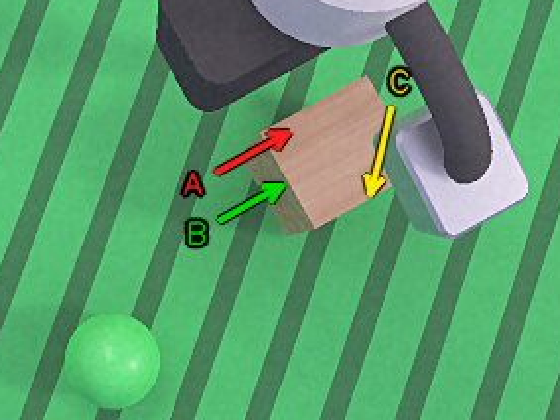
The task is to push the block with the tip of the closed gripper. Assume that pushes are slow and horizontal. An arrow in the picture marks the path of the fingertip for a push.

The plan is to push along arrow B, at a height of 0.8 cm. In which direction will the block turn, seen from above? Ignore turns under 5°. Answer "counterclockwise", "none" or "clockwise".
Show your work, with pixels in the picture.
The push goes from [220, 219] to [281, 186].
In the picture, it goes mostly right.
The center of mass is at [322, 162]. Projected to the push's height, it's at [310, 169].
The push's line passes through the center of mass.
Pushing right, through the center of mass, slides it with almost no turn.
Answer: none
